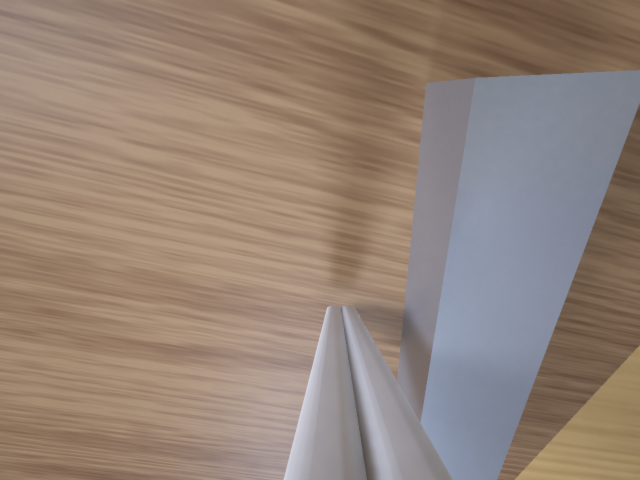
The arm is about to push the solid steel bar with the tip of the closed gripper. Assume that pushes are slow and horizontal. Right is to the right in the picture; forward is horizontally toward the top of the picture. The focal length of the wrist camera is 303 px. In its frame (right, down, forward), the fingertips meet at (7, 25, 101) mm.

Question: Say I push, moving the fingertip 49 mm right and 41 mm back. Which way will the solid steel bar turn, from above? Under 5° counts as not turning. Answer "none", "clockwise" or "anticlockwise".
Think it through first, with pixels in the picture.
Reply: The push goes from (340, 313) to (462, 395).
In the picture, it goes mostly right.
The center of mass is at (467, 318). Projected to the push's height, it's at (456, 303).
The push's line passes below the center of mass.
Pushing right, below the center of mass, turns it counterclockwise.
Answer: anticlockwise

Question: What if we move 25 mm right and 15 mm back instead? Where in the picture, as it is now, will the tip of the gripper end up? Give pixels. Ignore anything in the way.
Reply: (410, 347)
